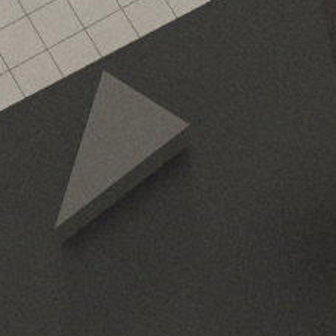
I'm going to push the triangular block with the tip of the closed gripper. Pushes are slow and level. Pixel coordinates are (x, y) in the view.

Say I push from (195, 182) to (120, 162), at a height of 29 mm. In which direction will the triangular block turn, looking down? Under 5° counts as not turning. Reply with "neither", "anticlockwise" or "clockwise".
clockwise
